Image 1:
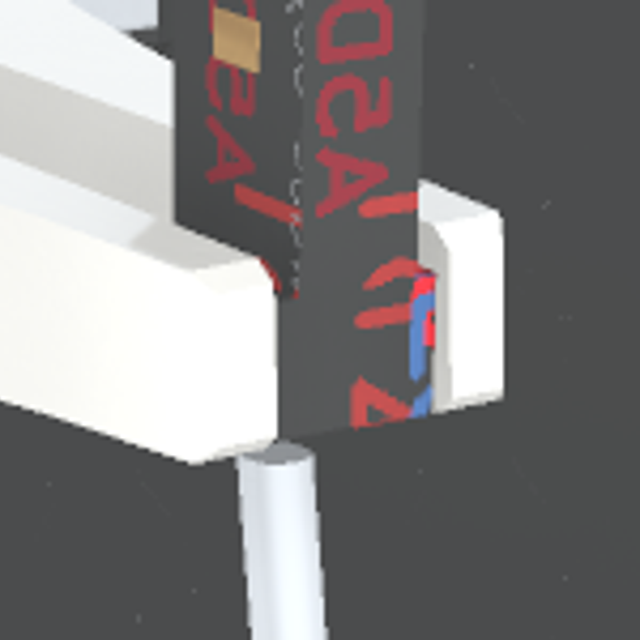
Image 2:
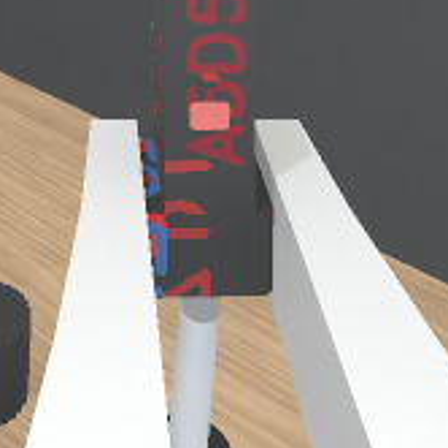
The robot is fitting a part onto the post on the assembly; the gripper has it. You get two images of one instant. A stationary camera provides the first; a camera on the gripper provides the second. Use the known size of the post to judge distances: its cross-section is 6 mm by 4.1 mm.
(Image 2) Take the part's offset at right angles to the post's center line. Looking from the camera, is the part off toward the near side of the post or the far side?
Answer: Far side
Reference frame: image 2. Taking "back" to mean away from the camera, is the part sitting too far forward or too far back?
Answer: too far back
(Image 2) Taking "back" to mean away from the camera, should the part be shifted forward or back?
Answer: forward
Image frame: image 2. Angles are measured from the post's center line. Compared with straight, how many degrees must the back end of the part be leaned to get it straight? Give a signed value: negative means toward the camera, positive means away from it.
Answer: -3°
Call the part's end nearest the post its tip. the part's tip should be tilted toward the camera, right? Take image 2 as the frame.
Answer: no
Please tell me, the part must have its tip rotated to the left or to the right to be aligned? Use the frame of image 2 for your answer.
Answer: To the left.
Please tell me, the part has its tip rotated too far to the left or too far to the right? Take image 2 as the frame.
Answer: Too far to the right.
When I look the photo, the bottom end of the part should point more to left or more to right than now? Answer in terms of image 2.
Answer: left
